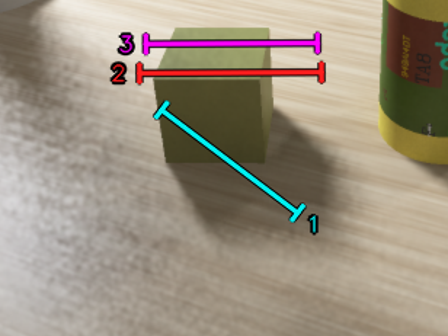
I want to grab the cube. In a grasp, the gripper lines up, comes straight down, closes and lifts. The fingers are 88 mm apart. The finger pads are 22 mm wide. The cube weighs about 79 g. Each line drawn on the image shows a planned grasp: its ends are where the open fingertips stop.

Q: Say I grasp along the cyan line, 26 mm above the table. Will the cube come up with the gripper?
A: No
